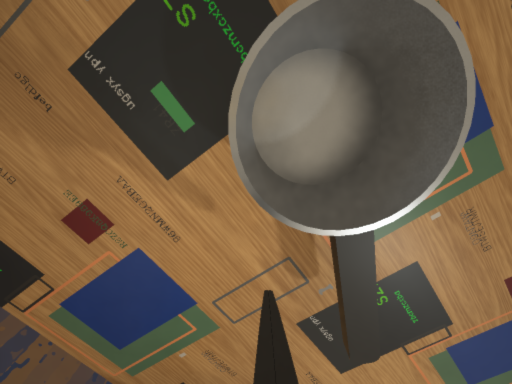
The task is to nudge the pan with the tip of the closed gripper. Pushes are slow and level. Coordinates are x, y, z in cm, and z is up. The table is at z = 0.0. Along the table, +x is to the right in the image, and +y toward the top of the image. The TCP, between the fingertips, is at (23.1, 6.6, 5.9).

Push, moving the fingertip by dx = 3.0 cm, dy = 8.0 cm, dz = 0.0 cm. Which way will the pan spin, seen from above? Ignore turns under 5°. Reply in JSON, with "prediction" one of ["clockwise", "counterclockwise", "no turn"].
{"prediction": "no turn"}

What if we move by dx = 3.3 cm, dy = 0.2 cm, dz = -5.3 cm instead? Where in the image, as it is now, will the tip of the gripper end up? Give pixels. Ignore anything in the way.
(303, 246)

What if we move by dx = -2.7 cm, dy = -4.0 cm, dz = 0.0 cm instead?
(229, 339)

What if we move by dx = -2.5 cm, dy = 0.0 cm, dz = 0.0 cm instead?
(229, 295)

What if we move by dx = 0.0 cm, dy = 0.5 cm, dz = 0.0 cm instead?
(268, 289)

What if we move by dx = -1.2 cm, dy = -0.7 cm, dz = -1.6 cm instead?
(249, 286)

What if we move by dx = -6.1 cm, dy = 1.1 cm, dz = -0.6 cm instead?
(174, 275)
